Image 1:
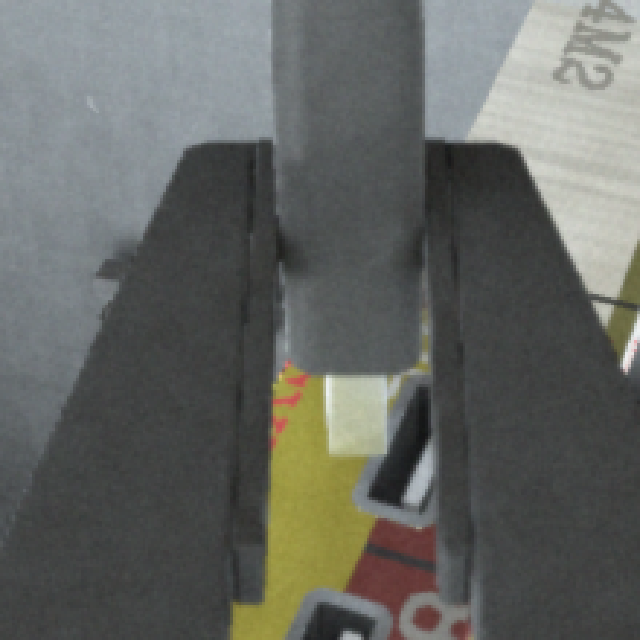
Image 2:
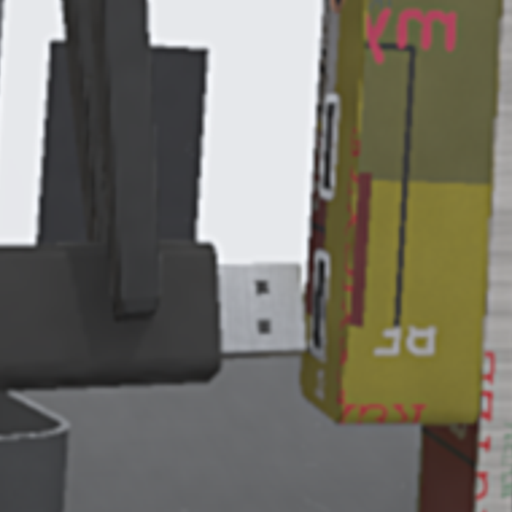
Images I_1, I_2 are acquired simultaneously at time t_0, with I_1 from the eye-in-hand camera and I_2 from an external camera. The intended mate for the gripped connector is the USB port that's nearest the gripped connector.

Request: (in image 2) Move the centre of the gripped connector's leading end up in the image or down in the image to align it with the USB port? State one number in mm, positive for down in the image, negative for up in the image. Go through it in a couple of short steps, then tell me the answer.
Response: Tip at (300, 309), USB port at (319, 303)
Gap along the axis ≈ 4.2 mm
Pushed straight in, it lands at (329, 309)
Its miss has a component of 5.7 px down in the image
Scale that way ≈ 7.37 px/mm
Offset = 5.7 / 7.37 = 0.8 mm
=> -0.8

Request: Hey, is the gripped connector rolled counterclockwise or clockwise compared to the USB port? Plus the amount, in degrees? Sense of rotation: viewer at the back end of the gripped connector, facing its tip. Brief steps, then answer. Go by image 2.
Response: Across its tip, its midline runs from (297, 265) to (303, 353)
Matched to the USB port, that would run from (301, 265) to (299, 353)
So it's rolled about 21° counterclockwise
=> Counterclockwise, 21 degrees

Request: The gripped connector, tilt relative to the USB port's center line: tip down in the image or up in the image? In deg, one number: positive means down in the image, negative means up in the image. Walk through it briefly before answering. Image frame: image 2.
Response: Tip at (300, 309)
30 mm back along its center line: (77, 315)
If it were straight, that would be at (77, 306)
The difference has a component of 8.9 px down in the image
At about 7.83 px/mm, that's 8.9 / 7.83 = 1.1 mm
Its back end leans asin(1.1 / 30) = 2° that way, so its tip points up in the image
=> -2

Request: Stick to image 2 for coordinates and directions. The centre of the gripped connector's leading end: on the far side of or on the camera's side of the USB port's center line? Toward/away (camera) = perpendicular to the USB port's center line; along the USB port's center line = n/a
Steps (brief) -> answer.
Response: Image 2: tip at (300, 309), USB port at (319, 303)
Image 1: tip at (357, 397), USB port at (420, 447)
Let g be the gap along the axis, d the offset away from image 2's camera, and s the offset downward in image 2
s ≈ 0.8 mm
In image 2 it looks 2.6 mm out along the axis: 0.96 g + 0.27 d = 2.6
In image 1 it looks -4.9 mm across the axis (right is positive): 0.98 d + 0.21 s = -4.9
Solving: g = 4.2 mm, d = -5.2 mm
=> Camera's side
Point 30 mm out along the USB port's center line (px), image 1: (416, 181)
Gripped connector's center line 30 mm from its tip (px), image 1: (350, 110)
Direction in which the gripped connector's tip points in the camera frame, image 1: [0.02, 0.77, 0.64]
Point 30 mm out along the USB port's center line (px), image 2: (104, 301)
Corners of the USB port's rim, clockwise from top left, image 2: (317, 257), (327, 261), (321, 351), (312, 345)
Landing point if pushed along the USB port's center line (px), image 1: (359, 430)
